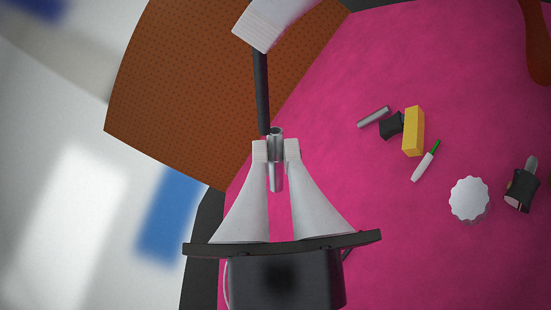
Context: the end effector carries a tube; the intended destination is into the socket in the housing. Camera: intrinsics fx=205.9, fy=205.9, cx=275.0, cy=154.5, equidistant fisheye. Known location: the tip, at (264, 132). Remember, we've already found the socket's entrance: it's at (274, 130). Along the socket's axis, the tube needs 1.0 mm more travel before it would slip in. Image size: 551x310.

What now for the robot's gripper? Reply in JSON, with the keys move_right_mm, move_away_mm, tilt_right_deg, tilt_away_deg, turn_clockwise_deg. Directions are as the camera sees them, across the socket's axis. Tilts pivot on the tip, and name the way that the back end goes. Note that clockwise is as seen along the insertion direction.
{"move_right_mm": 5.6, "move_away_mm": 3.0, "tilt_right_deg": 0, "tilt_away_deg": 2, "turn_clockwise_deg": 0}
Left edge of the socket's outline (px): (268, 130)
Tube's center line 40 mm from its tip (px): (259, 59)
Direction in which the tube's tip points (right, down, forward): [0.03, 0.77, 0.64]
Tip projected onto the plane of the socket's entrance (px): (264, 133)
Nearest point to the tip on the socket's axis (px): (274, 128)
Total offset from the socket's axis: 6.3 mm
